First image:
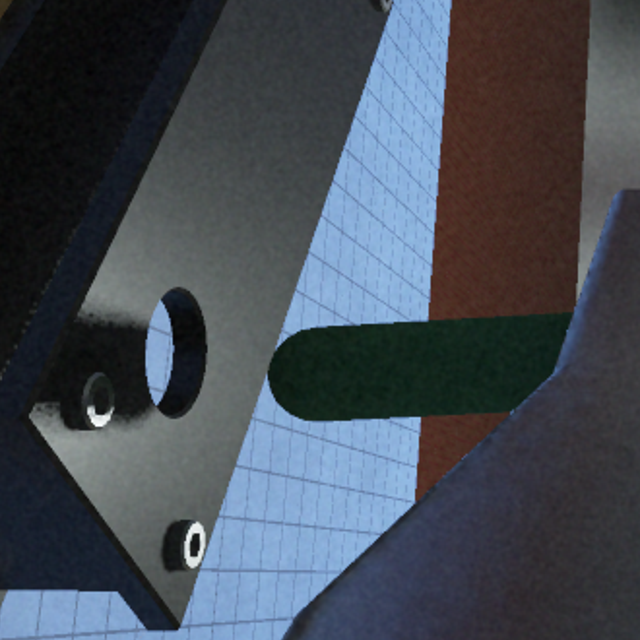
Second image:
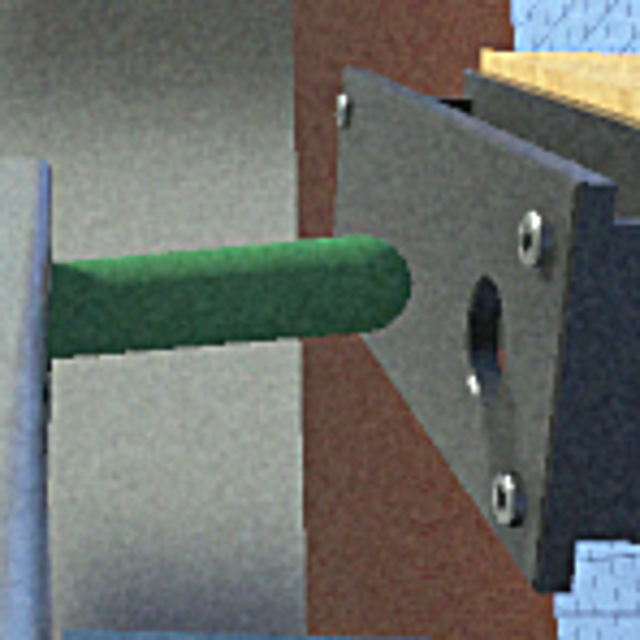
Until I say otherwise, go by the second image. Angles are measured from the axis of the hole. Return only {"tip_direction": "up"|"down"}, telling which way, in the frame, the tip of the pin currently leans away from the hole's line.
{"tip_direction": "up"}
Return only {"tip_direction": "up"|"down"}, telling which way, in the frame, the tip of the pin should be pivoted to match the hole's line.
{"tip_direction": "down"}
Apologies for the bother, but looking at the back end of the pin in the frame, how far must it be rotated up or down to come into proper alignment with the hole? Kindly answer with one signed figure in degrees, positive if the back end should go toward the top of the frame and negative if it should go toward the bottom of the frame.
+6°
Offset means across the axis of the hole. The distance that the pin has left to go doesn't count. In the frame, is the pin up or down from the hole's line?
It's up from the line in the frame.
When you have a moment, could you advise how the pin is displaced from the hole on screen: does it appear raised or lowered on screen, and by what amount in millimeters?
Raised, 5.2 mm
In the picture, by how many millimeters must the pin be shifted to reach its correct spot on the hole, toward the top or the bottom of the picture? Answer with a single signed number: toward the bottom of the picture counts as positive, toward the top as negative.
+5.2 mm
